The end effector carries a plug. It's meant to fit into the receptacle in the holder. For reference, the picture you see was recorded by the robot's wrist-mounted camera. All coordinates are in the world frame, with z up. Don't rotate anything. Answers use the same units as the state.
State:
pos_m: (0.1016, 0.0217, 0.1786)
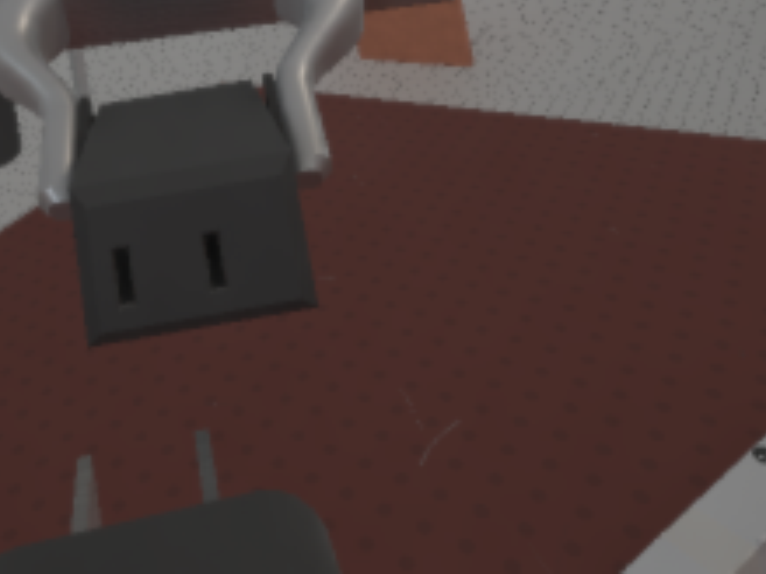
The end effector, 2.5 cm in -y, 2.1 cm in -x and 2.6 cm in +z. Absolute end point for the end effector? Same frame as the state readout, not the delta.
(0.0806, -0.0033, 0.2046)
